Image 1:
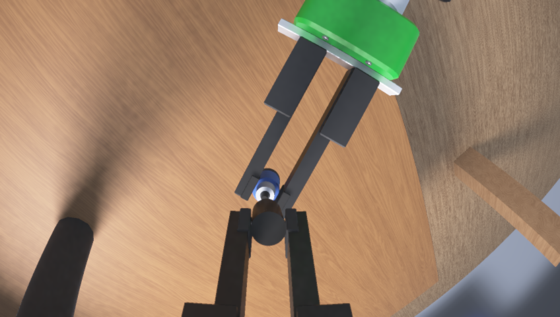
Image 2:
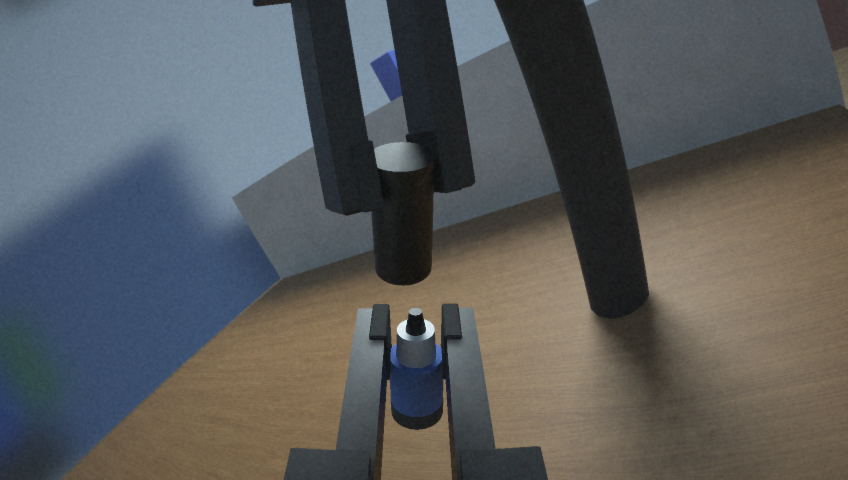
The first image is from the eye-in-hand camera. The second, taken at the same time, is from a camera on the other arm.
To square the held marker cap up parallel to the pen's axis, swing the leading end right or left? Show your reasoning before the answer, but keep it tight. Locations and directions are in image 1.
Leading end at [266, 212]
30 mm back along its center line: [267, 223]
If it were straight, that would be at [264, 231]
The difference has a component of 2.5 px right
At about 1.75 px/mm, that's 2.5 / 1.75 = 1.4 mm
Its tail end leans asin(1.4 / 30) = 3° that way, so its leading end points left
Final answer: right
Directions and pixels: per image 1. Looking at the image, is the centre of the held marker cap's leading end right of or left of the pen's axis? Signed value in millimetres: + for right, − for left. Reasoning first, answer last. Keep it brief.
Leading end at [266, 212], pen at [264, 199]
Gap along the axis ≈ 16.8 mm
Pushed straight on, it lands at [267, 203]
Its miss has a component of 4.1 px right
Scale that way ≈ 1.4 px/mm
Offset = 4.1 / 1.4 = 2.9 mm
Final answer: 2.9
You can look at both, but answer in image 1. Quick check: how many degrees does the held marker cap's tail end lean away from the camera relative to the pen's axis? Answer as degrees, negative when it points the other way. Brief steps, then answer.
Leading end at [266, 212]
30 mm back along its center line: [267, 223]
If it were straight, that would be at [264, 231]
The difference has a component of 7.9 px closer to the camera
At about 1.58 px/mm, that's 7.9 / 1.58 = 5.0 mm
Its tail end leans asin(5.0 / 30) = 10° that way, so its leading end points farther from the camera
Final answer: -10
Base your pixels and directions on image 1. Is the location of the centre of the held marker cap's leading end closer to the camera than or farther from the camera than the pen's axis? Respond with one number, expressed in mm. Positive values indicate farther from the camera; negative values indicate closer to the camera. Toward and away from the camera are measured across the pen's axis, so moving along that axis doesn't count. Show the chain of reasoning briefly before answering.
Image 1: leading end at [266, 212], pen at [264, 199]
Image 2: leading end at [403, 267], pen at [415, 311]
Let g be the gap along the axis, d the offset away from image 1's camera, and s the offset to the right in image 1
s ≈ 3.0 mm
In image 1 it looks 8.6 mm out along the axis: 0.33 g + 0.94 d - 0.02 s = 8.6
In image 2 it looks 14.9 mm out along the axis: 0.81 g + 0.55 d - 0.19 s = 14.9
Solving: g = 16.9 mm, d = 3.3 mm
Final answer: 3.3
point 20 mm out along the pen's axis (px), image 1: [262, 209]
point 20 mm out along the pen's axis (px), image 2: [414, 262]
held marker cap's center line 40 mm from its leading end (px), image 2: [401, 160]
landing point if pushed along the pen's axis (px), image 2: [404, 308]
